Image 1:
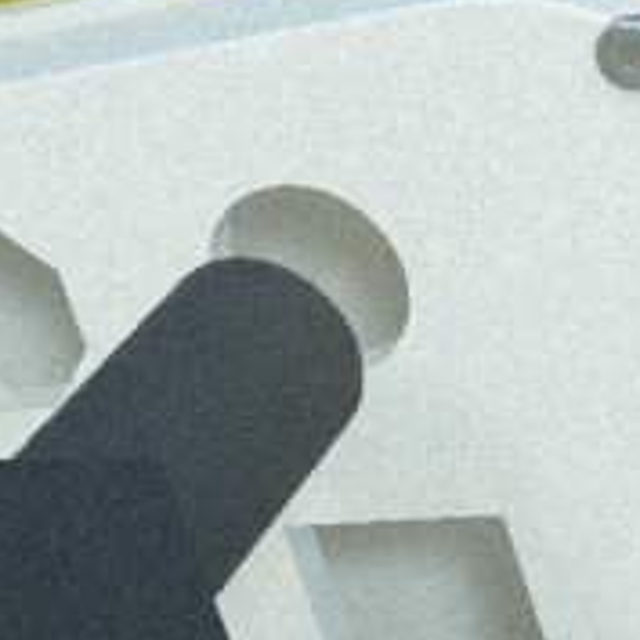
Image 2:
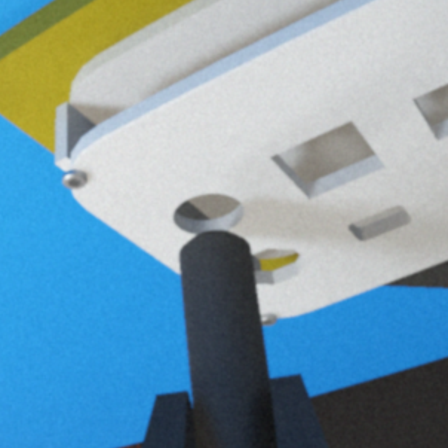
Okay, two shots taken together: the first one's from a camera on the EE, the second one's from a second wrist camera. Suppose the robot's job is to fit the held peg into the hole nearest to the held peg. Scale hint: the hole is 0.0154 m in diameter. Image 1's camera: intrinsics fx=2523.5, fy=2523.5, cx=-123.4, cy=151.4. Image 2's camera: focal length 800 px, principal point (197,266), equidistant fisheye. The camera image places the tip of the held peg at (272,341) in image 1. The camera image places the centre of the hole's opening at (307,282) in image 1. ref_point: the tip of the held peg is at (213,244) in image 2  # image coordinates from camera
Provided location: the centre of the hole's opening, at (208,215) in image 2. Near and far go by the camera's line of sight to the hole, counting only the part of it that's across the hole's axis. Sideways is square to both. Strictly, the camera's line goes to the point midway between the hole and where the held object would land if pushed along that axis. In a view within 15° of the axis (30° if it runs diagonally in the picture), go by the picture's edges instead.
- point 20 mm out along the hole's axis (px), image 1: (189,418)
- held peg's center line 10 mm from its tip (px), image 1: (212,412)
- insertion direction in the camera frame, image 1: [0.51, -0.41, 0.76]
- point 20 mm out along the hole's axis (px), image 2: (218,297)
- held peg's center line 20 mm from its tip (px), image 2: (224,331)
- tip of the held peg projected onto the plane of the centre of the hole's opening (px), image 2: (210,212)
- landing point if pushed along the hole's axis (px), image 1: (316,289)

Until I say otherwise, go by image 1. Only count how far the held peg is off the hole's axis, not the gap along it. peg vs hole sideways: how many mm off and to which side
0.9 mm, right

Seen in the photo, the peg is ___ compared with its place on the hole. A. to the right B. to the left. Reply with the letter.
A

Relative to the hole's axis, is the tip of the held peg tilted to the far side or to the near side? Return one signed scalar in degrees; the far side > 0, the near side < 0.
0

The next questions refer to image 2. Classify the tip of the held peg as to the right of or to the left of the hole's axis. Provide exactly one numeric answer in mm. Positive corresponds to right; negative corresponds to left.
0.3

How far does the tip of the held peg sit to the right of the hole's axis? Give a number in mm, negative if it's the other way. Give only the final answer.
0.3

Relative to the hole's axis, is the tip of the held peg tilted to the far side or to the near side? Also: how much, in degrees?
0°
